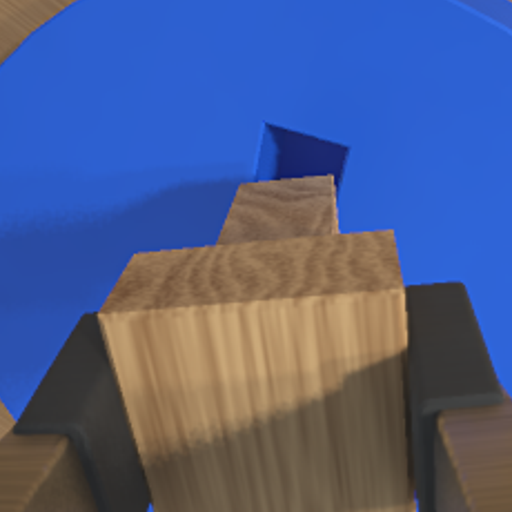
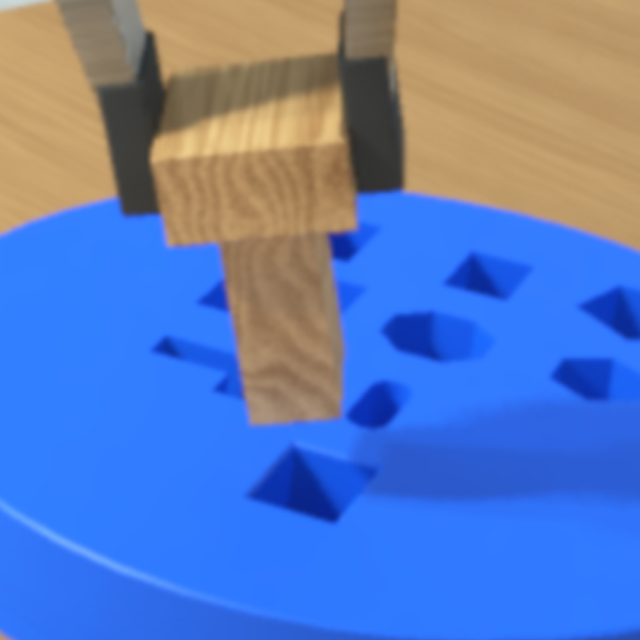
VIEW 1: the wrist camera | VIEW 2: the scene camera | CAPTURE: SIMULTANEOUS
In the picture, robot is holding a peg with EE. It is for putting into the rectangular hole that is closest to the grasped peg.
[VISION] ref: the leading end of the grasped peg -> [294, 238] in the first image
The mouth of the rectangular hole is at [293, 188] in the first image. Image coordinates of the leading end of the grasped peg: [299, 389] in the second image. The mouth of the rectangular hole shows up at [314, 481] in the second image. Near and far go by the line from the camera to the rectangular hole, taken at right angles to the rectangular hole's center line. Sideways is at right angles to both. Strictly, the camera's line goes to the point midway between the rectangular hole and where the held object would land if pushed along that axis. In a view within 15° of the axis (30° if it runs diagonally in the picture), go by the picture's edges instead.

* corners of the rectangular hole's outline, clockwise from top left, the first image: [264, 124], [347, 148], [322, 248], [245, 224]
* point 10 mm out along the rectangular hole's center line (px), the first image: [282, 206]
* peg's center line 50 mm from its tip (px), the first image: [278, 353]
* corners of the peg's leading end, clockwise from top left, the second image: [262, 359], [340, 353], [337, 419], [255, 426]
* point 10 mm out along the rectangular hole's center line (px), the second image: [318, 441]
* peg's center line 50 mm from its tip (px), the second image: [266, 192]
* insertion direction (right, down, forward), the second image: [-0.06, 0.93, 0.35]
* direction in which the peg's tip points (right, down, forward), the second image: [0.18, 0.88, 0.44]
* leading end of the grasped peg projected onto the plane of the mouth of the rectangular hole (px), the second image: [290, 473]
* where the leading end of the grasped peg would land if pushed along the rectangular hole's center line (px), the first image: [316, 195]
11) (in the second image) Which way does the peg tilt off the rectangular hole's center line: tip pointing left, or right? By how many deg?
right, 12.8°
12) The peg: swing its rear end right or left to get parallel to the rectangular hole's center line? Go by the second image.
right
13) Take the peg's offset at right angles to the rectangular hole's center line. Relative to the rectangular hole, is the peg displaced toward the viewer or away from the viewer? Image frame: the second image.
Away from the viewer
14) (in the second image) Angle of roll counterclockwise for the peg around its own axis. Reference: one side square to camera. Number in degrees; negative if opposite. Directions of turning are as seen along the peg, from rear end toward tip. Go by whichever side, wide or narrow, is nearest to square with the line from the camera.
-7.5
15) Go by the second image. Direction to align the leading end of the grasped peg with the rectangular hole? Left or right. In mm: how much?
right, 5.6 mm
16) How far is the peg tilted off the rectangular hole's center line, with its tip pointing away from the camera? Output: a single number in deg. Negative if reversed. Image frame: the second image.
7.7
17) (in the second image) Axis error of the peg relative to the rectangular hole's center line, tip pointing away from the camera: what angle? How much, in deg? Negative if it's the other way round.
7.7
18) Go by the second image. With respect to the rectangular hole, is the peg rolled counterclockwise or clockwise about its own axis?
counterclockwise
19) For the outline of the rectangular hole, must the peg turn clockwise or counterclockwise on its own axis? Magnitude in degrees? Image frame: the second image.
clockwise, 19.0°
